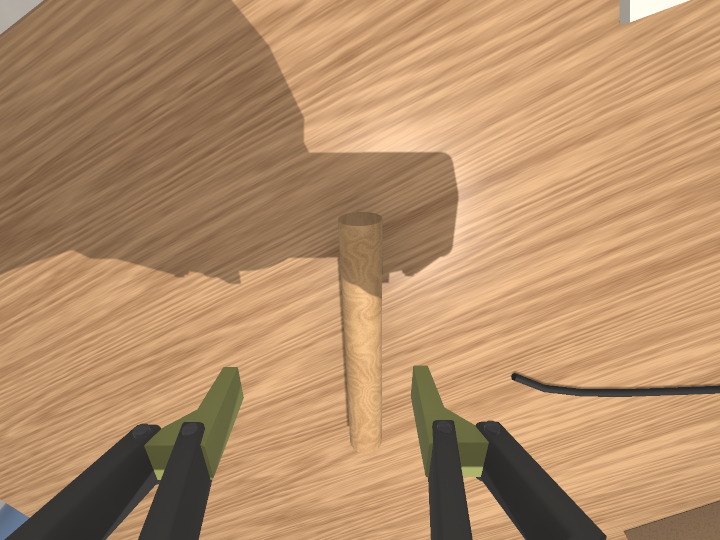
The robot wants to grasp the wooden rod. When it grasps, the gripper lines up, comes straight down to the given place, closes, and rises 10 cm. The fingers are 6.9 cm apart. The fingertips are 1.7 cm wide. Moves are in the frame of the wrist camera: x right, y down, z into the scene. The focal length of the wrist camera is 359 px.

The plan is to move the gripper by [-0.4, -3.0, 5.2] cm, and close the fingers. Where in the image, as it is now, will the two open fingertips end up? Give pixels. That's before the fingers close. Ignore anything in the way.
[265, 298] and [391, 297]

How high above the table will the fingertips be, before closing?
0.9 cm

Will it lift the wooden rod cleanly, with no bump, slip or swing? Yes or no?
Yes

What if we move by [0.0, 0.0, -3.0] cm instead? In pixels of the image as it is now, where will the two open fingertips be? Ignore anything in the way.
[210, 412] and [425, 410]

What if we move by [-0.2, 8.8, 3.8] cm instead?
[262, 531] and [398, 529]
